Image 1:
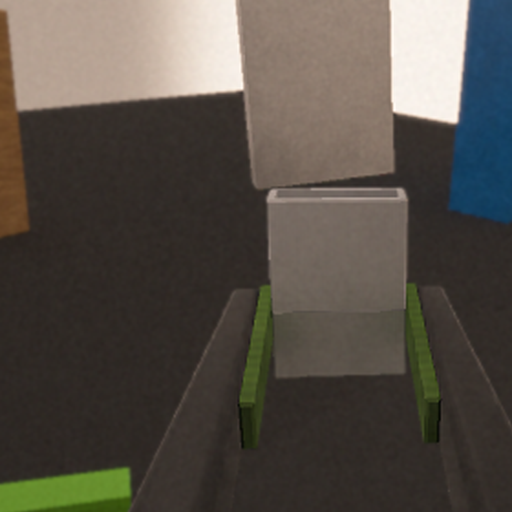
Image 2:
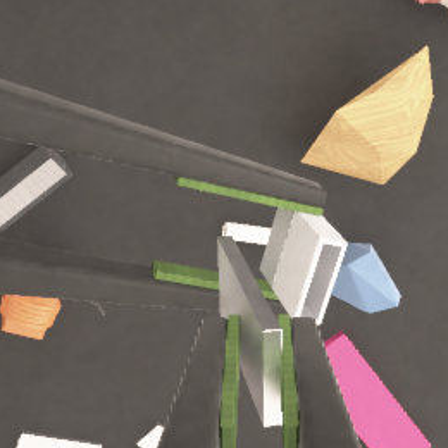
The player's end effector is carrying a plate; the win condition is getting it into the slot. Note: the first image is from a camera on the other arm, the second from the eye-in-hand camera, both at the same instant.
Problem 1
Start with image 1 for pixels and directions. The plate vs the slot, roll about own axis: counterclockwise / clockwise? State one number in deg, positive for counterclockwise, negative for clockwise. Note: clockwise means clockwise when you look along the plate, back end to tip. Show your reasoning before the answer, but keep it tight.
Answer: Across its tip, its midline runs from [254, 187] to [390, 170]
Matched to the slot, that would run from [253, 181] to [394, 176]
So it's rolled about 16° counterclockwise
Final answer: 16
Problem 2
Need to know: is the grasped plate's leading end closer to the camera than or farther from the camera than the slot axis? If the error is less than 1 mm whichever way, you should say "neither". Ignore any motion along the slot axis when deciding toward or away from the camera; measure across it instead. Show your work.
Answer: Image 1: tip at [324, 178], slot at [337, 193]
Image 2: tip at [225, 275], slot at [320, 283]
Let g be the gap along the axis, d the offset away from image 1's camera, and s the offset to the right in image 1
s ≈ -2.1 mm
In image 1 it looks 2.2 mm out along the axis: 0.97 g + 0.25 d = 2.2
In image 2 it looks -16.8 mm across the axis (right is positive): 0.63 d - 0.78 s = -16.8
Solving: g = 9.8 mm, d = -29.3 mm
Final answer: closer
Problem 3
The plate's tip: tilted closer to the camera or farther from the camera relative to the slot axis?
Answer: farther
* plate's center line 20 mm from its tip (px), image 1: [316, 35]
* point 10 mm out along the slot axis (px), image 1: [336, 139]
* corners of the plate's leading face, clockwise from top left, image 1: [252, 183], [386, 167], [394, 173], [257, 190]
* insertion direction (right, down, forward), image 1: [-0.01, 0.94, 0.35]
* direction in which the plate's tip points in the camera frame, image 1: [0.01, 0.91, 0.41]
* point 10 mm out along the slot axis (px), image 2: [333, 299]
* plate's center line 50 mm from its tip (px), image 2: [271, 377]
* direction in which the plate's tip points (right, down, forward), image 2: [-0.28, -0.41, 0.87]
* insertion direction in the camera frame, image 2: [-0.33, -0.45, 0.83]
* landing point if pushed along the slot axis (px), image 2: [216, 259]
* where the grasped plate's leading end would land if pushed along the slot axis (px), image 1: [325, 244]
